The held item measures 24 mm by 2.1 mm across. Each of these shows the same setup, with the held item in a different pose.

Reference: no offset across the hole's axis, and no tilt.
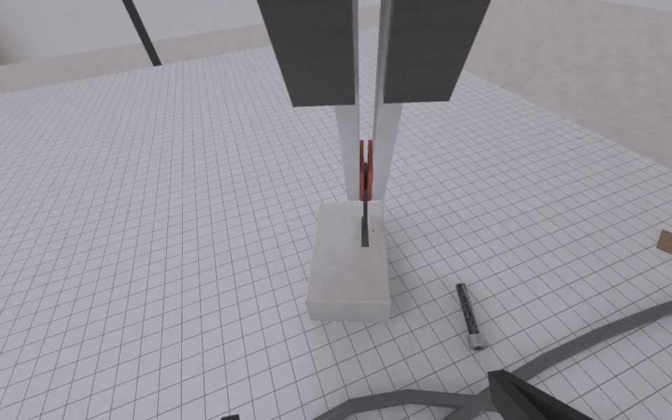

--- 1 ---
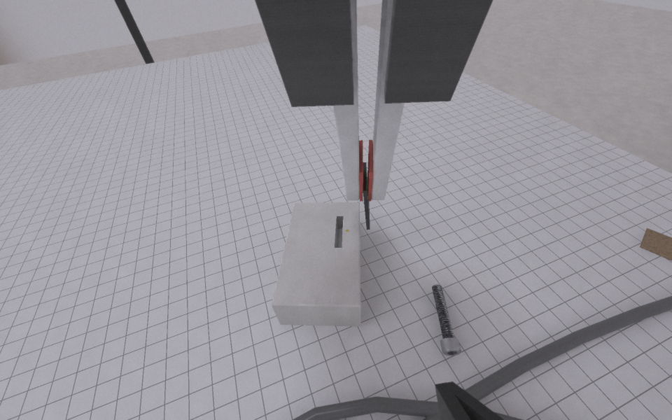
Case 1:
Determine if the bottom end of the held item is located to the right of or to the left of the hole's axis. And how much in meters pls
right, 0.018 m

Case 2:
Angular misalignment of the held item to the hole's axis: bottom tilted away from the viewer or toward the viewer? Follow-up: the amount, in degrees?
away, 2 deg
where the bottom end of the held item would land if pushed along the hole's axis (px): [367, 223]
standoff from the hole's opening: 0.008 m

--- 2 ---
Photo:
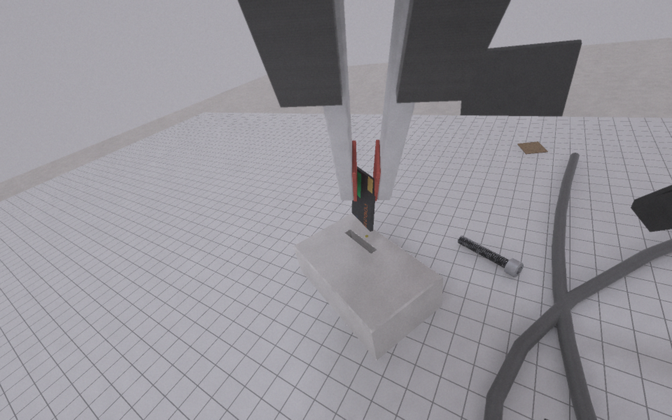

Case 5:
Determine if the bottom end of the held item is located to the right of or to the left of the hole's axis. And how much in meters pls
right, 0.003 m

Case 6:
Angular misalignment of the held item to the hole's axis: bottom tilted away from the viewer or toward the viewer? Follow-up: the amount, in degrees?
toward, 6 deg
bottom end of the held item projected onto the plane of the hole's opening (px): [363, 233]
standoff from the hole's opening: 0.009 m

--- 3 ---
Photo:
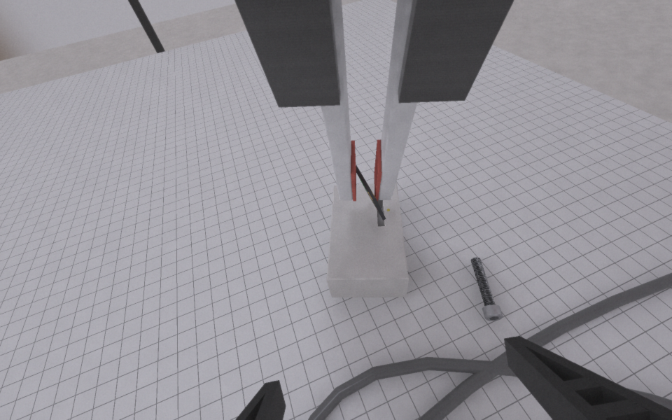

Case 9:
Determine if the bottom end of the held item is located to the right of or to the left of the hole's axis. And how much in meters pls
left, 0.003 m

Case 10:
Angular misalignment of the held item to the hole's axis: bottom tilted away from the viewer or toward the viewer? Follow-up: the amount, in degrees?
away, 18 deg
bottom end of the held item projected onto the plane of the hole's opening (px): [376, 215]
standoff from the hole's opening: 0.011 m

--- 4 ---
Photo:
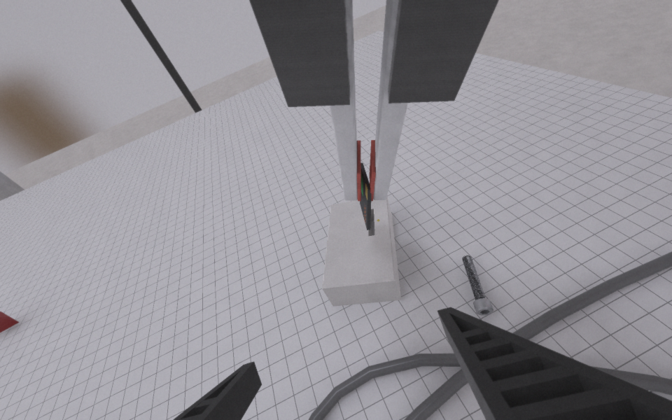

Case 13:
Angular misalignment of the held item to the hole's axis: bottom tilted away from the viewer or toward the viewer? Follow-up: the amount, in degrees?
away, 3 deg
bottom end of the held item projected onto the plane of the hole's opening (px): [373, 241]
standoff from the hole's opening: 0.026 m

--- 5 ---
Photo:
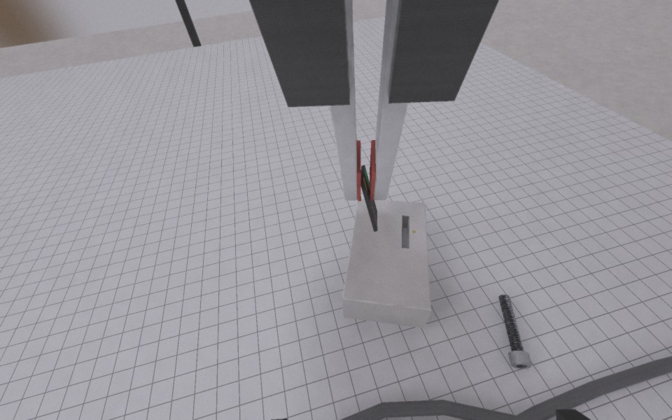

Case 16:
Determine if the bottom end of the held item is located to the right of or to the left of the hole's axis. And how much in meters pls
left, 0.019 m

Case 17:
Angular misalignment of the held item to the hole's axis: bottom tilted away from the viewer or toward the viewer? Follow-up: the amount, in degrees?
toward, 17 deg
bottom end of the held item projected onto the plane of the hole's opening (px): [375, 234]
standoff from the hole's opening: 0.013 m

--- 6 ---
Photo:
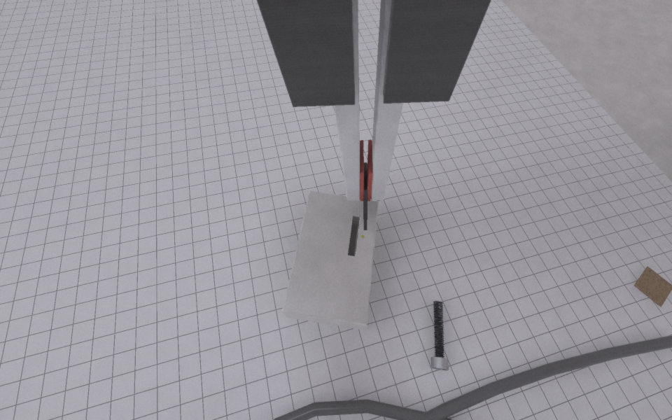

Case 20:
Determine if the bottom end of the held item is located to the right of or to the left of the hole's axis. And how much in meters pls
right, 0.003 m

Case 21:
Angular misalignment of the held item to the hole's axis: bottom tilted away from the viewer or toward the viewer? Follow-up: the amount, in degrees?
toward, 15 deg
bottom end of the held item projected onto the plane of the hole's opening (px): [364, 218]
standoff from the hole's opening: 0.004 m

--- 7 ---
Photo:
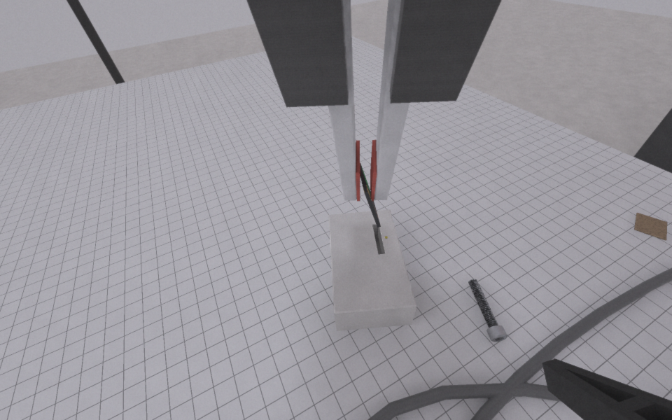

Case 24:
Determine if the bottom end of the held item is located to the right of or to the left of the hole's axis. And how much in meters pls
left, 0.003 m

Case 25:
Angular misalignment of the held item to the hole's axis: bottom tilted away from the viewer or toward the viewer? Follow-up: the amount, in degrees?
away, 7 deg
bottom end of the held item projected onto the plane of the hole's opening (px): [374, 237]
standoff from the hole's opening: 0.024 m
